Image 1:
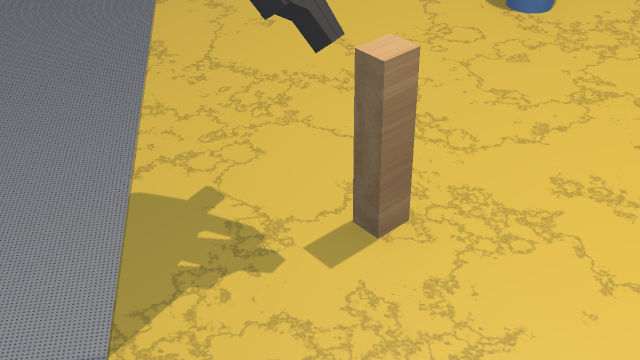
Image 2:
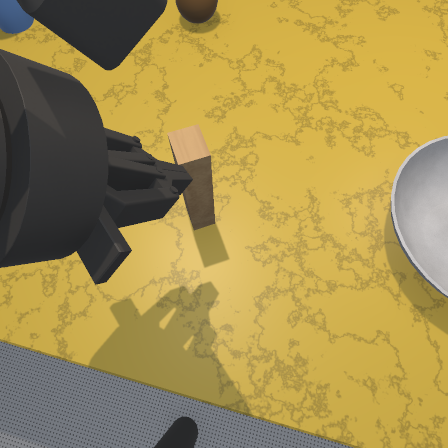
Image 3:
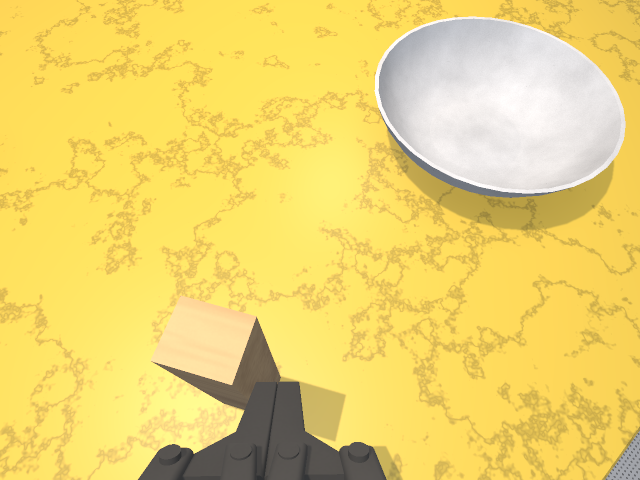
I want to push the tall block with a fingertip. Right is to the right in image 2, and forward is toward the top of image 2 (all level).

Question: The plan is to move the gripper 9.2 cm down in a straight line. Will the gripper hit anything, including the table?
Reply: No.
